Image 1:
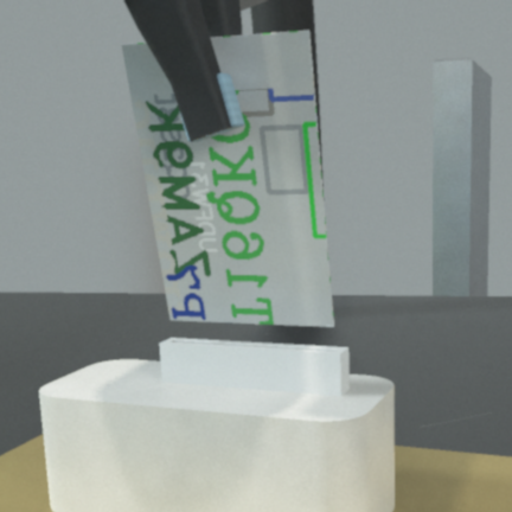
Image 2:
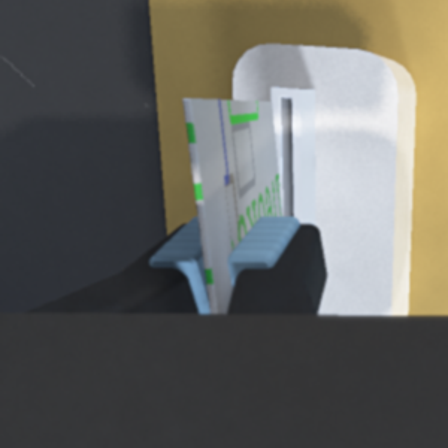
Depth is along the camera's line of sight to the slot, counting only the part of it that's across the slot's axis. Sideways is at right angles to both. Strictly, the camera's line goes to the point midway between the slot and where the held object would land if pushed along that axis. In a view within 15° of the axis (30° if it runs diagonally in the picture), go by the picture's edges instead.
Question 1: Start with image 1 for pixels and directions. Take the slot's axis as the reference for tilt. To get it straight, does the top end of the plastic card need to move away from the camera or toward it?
Away

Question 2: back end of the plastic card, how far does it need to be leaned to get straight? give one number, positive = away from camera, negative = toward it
+14.4°

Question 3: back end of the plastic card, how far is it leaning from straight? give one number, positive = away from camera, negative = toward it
-14.4°

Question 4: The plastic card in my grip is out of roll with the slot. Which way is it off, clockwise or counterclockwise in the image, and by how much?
Counterclockwise, by 4.0°.

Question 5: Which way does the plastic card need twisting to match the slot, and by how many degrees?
Clockwise, 4.0°

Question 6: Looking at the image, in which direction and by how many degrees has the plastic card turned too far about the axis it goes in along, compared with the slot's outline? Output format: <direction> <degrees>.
counterclockwise 4.0

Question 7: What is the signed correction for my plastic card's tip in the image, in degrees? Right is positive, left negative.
-4.6°

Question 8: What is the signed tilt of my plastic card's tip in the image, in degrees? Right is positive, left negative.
4.6°
